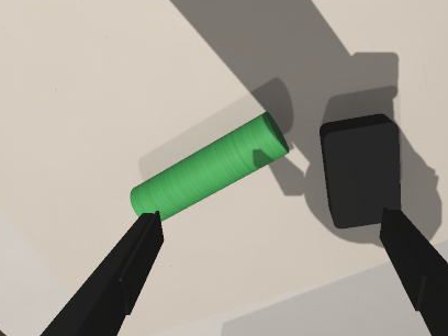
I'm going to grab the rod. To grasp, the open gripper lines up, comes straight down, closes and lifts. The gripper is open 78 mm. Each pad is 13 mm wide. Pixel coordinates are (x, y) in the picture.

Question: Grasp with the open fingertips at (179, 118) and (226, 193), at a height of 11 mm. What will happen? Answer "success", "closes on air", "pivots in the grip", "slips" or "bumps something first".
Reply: success
